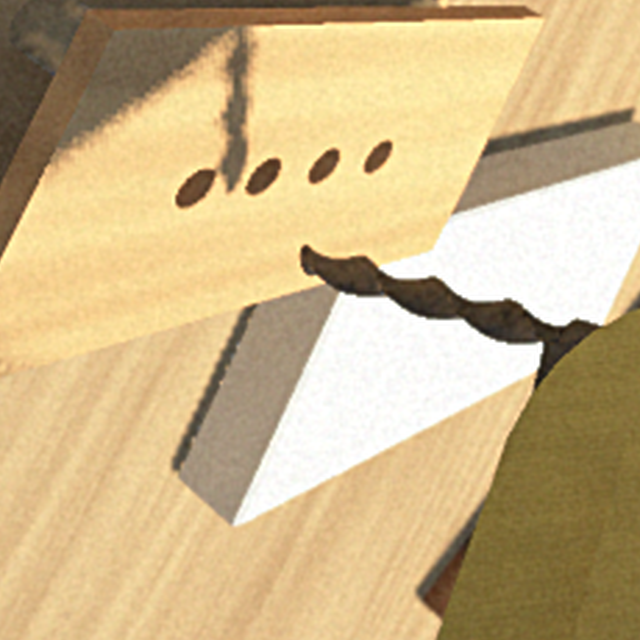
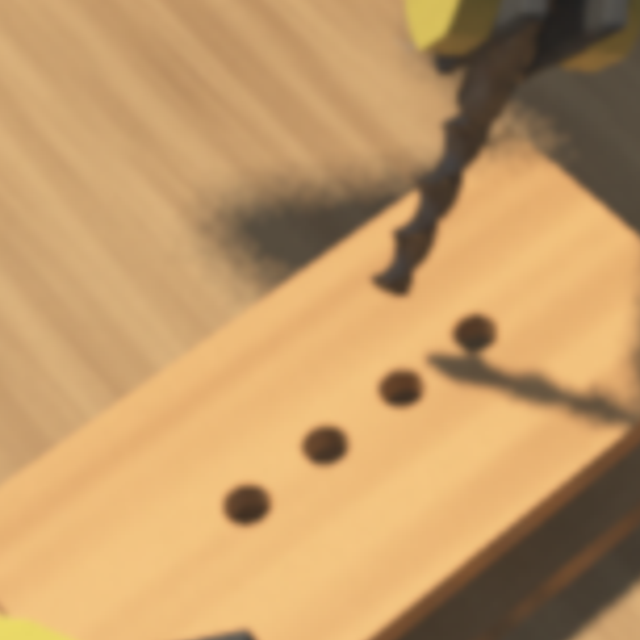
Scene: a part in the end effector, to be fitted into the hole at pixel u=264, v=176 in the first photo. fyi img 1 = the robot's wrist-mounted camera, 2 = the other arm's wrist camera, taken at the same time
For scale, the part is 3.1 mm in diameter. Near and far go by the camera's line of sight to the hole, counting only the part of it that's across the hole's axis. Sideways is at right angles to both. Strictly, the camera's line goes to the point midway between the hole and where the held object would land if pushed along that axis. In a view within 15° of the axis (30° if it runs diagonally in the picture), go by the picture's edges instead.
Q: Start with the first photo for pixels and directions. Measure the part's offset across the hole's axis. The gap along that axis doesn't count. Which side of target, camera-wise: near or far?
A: Near.
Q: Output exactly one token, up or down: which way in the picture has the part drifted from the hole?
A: down
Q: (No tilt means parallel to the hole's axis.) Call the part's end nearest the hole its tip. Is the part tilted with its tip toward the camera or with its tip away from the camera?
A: It's tilted 16.8° with its tip away from the camera.
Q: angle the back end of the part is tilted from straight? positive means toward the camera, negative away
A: +16.8°
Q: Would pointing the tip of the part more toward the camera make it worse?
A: No
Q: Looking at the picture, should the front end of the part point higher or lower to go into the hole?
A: higher
